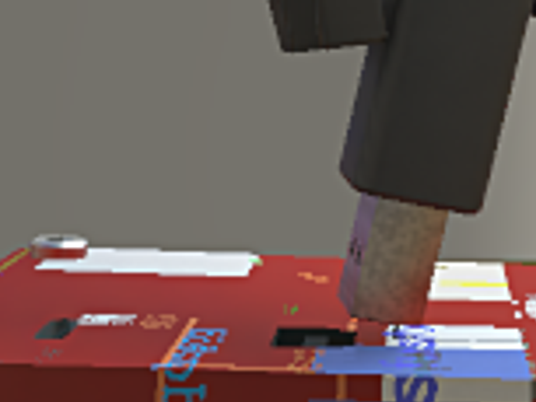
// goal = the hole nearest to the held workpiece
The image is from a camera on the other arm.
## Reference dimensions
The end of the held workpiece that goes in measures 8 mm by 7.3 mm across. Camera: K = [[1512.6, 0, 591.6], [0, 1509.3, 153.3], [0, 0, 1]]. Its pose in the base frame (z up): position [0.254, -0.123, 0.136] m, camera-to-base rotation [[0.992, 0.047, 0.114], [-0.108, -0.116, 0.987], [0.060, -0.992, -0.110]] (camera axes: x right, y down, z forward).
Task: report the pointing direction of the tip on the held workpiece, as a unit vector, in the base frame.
[-0.19, 0.00, -0.98]
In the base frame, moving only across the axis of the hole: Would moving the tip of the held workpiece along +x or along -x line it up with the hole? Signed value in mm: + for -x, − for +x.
6.1
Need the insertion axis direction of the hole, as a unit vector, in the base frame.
[0.00, 0.00, -1.00]
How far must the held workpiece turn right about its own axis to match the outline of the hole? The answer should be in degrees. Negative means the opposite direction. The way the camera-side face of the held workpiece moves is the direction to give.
-12.3
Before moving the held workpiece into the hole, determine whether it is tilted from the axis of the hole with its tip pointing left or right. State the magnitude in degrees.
10.7 degrees left
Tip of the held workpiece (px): [379, 313]
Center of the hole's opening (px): [315, 337]
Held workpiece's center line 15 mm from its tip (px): [415, 164]
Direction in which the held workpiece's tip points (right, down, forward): [-0.24, 0.97, 0.08]
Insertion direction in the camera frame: [-0.06, 0.99, 0.11]
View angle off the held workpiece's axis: 77.5 degrees
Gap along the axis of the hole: 2.6 mm
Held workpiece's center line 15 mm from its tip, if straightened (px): [386, 160]
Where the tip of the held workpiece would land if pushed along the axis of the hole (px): [378, 340]
